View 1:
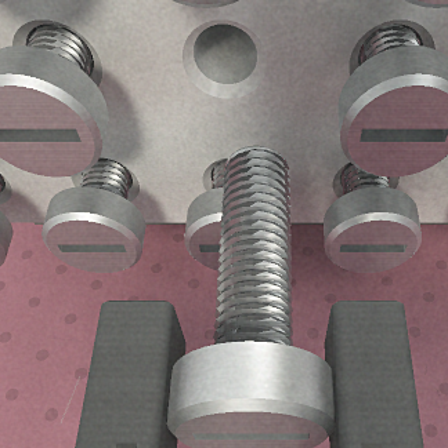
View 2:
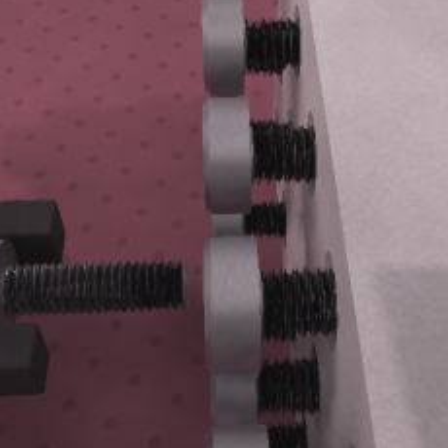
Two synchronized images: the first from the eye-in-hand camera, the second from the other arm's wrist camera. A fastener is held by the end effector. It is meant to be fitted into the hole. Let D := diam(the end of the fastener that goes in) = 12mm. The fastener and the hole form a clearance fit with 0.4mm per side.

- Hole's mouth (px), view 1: (225, 62)
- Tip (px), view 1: (257, 169)
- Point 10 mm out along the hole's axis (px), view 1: (222, 95)
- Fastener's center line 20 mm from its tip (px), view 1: (255, 259)
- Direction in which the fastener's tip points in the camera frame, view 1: [0.00, -0.88, 0.48]
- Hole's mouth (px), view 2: (300, 249)
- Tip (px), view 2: (187, 284)
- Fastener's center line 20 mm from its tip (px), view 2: (99, 287)
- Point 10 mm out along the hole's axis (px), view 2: (257, 250)
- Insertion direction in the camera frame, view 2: [1.00, -0.03, 0.02]
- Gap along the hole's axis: 26 mm
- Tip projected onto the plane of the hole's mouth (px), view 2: (302, 281)
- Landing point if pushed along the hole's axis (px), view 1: (258, 75)

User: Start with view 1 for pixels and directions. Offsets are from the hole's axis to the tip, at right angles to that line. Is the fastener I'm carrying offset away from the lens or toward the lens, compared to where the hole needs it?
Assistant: It's offset away from the lens.

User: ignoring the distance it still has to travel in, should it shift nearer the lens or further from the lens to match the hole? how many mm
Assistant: nearer the lens, 2 mm

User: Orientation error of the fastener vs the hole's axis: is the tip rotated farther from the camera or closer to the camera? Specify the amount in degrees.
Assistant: 0°
